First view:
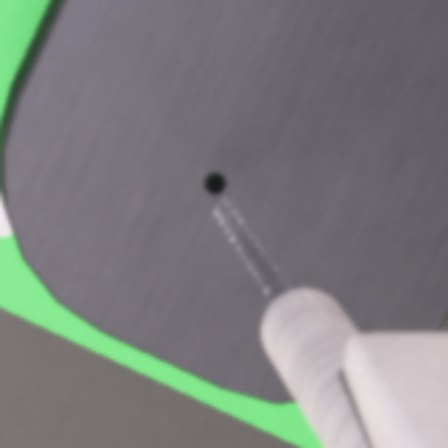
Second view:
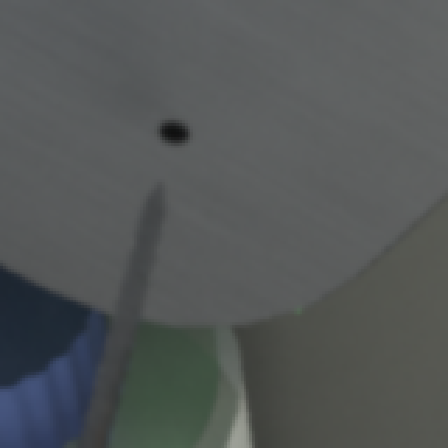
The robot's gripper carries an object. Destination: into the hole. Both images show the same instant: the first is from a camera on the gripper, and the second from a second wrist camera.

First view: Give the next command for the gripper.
Shift the object 1.1 mm right. Then guide it straight in.
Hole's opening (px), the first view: [215, 183]
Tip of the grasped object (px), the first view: [215, 197]
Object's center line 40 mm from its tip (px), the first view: [331, 371]
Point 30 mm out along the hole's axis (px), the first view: [293, 295]
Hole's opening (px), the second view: [174, 132]
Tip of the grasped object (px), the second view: [161, 182]
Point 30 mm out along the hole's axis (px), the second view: [96, 425]
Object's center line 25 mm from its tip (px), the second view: [98, 430]
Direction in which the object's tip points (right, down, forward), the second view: [0.26, -0.73, 0.64]
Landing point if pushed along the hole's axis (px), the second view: [171, 142]
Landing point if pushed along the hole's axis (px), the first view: [205, 182]
